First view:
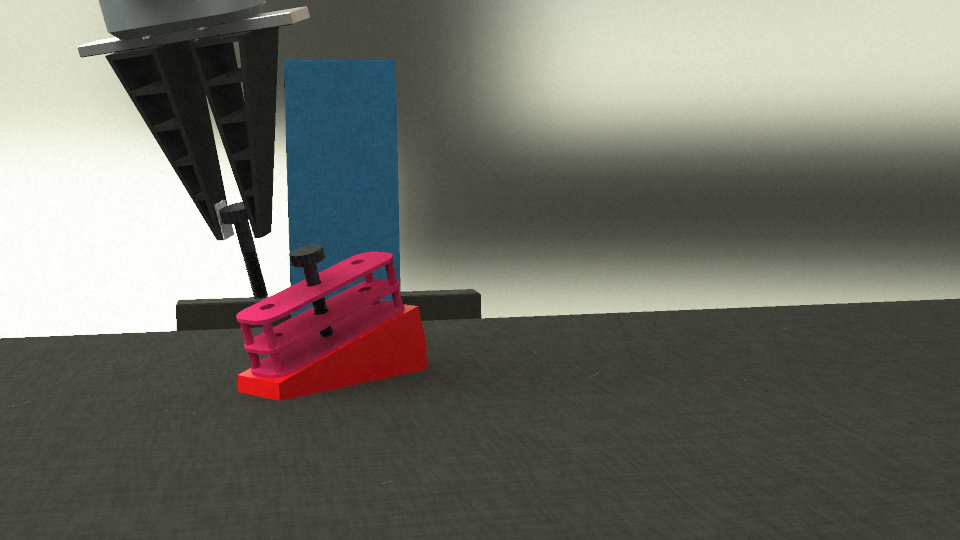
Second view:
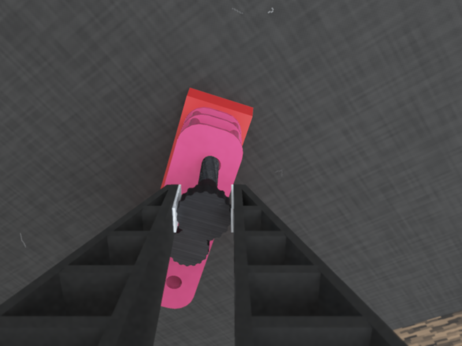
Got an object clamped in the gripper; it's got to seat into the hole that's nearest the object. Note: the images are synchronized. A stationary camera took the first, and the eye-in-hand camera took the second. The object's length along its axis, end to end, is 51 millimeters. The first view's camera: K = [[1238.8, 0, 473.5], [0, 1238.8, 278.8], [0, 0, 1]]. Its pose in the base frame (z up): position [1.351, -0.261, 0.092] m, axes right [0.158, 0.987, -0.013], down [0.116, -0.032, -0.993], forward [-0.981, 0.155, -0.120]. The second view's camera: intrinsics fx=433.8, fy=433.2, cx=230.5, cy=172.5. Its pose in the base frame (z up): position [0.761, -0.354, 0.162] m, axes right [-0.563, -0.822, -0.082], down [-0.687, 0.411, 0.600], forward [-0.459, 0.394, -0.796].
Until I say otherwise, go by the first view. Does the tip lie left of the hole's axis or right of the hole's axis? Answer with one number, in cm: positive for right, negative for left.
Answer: -0.18
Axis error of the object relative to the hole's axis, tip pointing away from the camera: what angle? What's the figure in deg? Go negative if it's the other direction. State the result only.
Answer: 0
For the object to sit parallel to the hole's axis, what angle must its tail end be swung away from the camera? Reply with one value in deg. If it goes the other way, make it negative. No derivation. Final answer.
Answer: 0
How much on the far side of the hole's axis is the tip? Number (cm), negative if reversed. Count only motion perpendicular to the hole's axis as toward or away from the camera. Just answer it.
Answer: -0.30
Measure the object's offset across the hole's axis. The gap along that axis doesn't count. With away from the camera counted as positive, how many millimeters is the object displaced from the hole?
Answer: -3.0 mm
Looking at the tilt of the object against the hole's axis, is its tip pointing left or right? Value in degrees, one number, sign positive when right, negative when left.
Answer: 0
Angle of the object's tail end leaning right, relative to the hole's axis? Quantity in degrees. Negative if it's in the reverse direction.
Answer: 0
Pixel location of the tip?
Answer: (261, 297)
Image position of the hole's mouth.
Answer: (267, 306)
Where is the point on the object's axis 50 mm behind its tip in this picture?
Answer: (237, 209)
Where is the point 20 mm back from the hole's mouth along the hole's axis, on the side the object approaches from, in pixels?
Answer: (258, 272)
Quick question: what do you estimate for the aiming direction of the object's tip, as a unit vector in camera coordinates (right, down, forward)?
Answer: [0.19, 0.93, 0.31]
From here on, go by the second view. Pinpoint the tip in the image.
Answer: (210, 163)
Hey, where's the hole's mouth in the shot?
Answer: (211, 165)
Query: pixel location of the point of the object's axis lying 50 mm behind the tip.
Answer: (204, 215)
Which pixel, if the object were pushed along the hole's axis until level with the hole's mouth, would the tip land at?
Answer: (211, 158)
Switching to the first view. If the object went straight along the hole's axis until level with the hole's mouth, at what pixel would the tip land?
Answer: (264, 309)
